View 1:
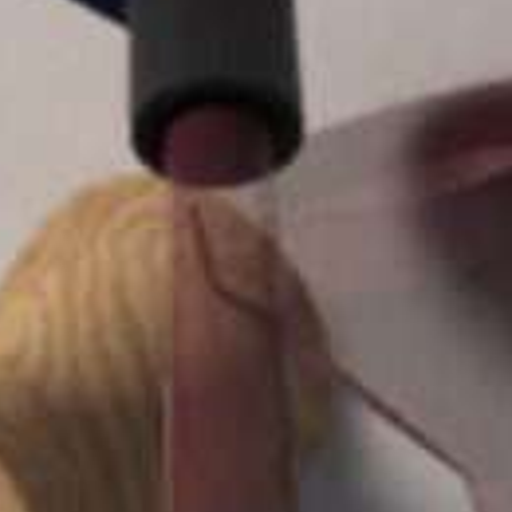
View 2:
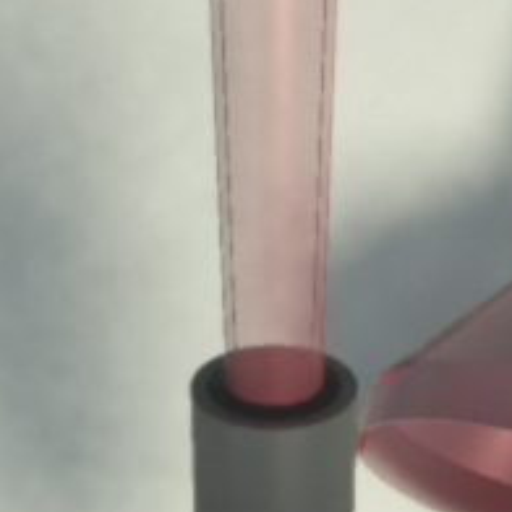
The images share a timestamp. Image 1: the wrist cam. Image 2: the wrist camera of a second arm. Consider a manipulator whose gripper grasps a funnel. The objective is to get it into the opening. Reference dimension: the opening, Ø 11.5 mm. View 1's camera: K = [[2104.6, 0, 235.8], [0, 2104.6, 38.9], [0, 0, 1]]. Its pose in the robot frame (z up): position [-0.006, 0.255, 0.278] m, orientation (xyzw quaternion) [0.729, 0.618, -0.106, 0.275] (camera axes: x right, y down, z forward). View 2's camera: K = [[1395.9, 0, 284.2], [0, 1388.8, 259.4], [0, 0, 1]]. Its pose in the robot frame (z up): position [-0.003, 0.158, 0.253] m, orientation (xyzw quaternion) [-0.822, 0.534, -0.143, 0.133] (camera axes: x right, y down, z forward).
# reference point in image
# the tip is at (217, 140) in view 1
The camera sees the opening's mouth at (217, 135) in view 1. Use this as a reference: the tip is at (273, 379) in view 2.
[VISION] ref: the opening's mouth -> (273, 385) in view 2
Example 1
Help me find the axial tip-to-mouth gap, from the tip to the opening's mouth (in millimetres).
0.5 mm
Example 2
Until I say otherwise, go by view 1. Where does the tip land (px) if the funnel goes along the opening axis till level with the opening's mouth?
(217, 135)
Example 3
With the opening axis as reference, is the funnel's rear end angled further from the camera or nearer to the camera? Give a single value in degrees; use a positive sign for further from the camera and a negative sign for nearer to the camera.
0.0
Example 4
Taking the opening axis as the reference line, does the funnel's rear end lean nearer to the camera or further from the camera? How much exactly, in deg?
0.0°
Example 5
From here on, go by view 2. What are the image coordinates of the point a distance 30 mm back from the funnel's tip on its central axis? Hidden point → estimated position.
(273, 38)
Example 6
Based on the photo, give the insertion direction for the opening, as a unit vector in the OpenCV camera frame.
[0.00, 0.90, 0.43]
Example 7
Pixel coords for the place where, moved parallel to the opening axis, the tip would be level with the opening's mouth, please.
(273, 385)
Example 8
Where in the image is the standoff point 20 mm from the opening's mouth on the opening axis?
(273, 167)
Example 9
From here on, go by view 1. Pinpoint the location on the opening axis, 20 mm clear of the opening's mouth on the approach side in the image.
(226, 342)
